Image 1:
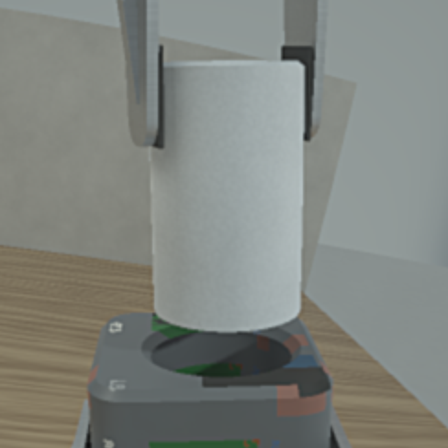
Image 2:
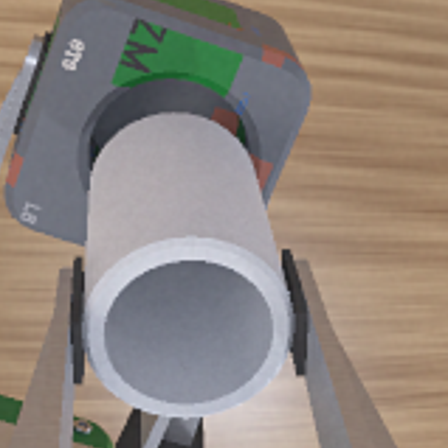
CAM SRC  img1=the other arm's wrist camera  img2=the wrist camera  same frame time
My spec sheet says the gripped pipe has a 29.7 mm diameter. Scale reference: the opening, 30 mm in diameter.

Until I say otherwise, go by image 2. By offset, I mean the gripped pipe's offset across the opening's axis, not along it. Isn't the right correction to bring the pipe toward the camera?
Yes
